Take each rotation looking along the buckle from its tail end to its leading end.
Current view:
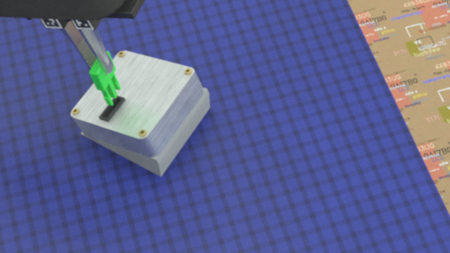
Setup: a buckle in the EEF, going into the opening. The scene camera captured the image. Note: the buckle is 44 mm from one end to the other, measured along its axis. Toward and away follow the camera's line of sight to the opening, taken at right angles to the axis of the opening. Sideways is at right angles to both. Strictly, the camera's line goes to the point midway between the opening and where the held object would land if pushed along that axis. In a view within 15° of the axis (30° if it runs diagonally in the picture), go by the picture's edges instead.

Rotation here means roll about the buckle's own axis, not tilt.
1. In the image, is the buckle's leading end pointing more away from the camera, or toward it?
away
